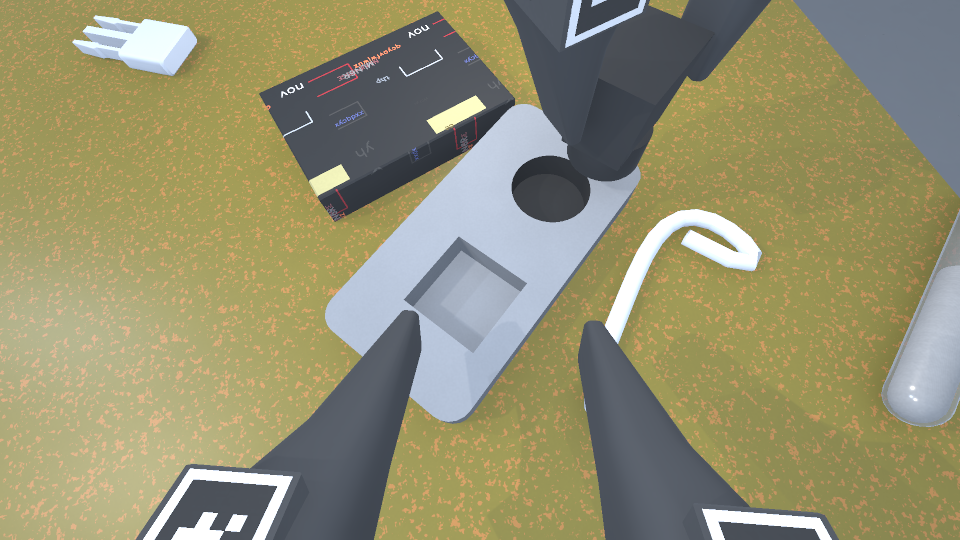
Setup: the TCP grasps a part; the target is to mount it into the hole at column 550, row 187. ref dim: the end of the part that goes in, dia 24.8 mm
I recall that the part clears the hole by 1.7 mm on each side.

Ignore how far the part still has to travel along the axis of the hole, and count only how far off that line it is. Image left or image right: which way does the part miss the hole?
Image right
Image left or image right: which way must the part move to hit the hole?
Image left
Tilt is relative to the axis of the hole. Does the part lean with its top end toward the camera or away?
away
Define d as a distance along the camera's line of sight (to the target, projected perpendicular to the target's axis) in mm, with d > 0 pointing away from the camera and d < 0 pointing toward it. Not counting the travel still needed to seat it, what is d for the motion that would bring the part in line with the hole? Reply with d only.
-12.9
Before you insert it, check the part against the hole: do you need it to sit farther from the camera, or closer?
Closer
